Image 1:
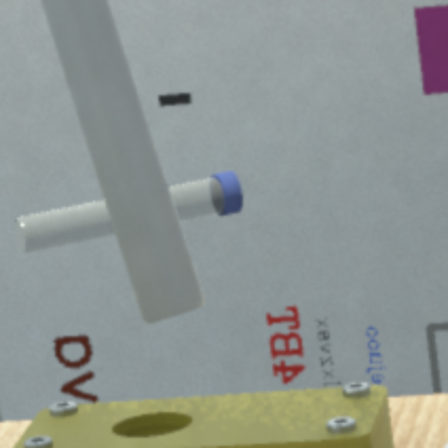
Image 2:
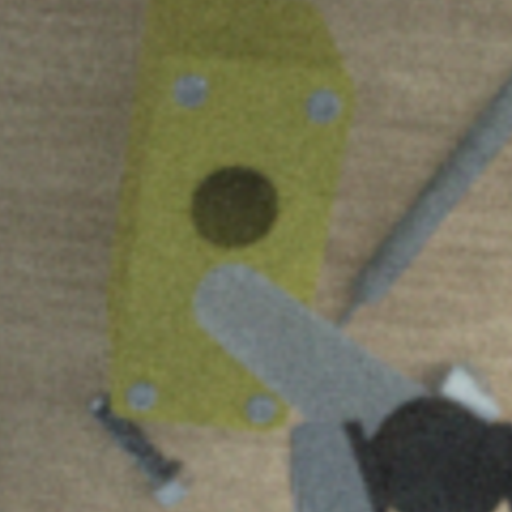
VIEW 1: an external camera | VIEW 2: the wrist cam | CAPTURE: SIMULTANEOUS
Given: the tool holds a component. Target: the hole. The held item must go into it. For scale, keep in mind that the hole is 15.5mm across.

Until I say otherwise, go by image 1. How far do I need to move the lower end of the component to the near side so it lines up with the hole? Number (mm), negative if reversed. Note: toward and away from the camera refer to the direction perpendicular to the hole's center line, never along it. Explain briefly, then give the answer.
Image 1: leading end at (175, 314), hole at (152, 424)
Image 2: leading end at (229, 300), hole at (234, 208)
Let g be the gap along the axis, d the offset away from image 1's camera, and s the offset to the right in image 1
s ≈ 7.0 mm
In image 1 it looks 19.6 mm out along the axis: 0.96 g + 0.28 d = 19.6
In image 2 it looks -4.1 mm across the axis (right is positive): 0.99 d - 0.15 s = -4.1
Solving: g = 21.3 mm, d = -3.1 mm
Final answer: -3.1

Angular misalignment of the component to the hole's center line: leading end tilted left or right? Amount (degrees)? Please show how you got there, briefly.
Leading end at (175, 314)
50 mm back along its center line: (93, 59)
If it were straight, that would be at (141, 52)
The difference has a component of 48.5 px left
At about 5.39 px/mm, that's 48.5 / 5.39 = 9.0 mm
Its back end leans asin(9.0 / 50) = 10° that way, so its leading end points right
Final answer: Right, 10 degrees

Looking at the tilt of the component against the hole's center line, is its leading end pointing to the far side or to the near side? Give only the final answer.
Near side

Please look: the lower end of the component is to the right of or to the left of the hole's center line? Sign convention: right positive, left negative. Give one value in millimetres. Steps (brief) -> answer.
Leading end at (175, 314), hole at (152, 424)
Gap along the axis ≈ 21.3 mm
Pushed straight in, it lands at (189, 424)
Its miss has a component of 37.3 px right
Scale that way ≈ 5.33 px/mm
Offset = 37.3 / 5.33 = 7.0 mm
Final answer: 7.0
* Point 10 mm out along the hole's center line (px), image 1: (145, 373)
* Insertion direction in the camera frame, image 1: [0.13, 0.98, 0.16]
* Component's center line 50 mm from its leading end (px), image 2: (336, 385)
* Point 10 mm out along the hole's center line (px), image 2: (239, 231)
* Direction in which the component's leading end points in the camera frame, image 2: [-0.20, -0.32, 0.93]
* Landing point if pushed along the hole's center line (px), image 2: (219, 247)

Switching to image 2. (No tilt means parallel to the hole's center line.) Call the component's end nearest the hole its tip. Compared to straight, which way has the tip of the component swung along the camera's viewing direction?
Away from the camera

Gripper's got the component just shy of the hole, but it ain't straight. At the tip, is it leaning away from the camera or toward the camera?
Away
